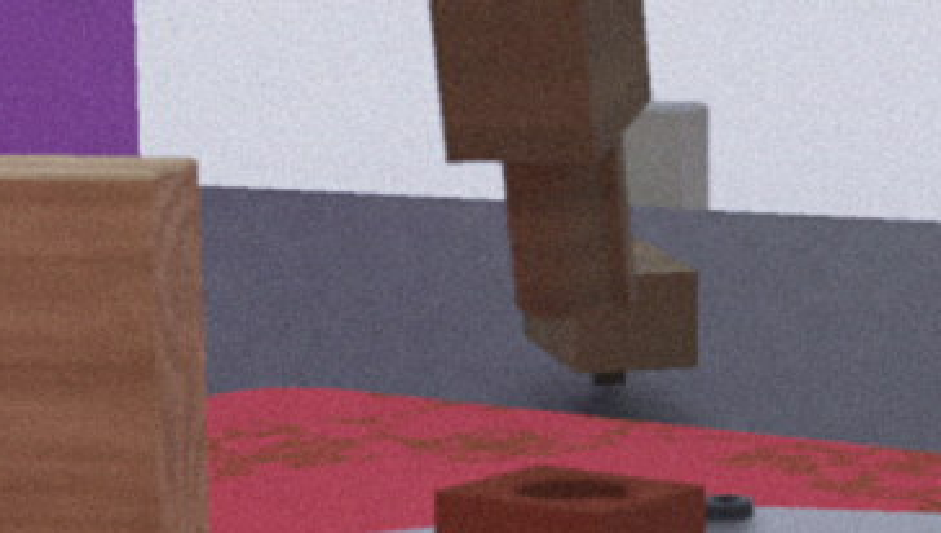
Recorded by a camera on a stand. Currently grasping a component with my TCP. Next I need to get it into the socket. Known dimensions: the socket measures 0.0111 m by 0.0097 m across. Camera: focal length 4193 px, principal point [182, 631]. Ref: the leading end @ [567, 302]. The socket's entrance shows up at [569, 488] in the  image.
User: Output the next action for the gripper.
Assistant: Tilt the component's upper end 5 degrees right and 11 degrees away from the camera, pivoting on its leading end. Roll it 20 degrees clockwise, as seen from its upper end. Shift the component 12.2 mm toward the camera. Then guide it straight in.
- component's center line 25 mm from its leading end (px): [540, 25]
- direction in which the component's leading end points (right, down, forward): [0.13, 0.91, 0.40]
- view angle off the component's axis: 70 degrees
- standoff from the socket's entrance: 14.2 mm
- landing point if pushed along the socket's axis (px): [568, 462]
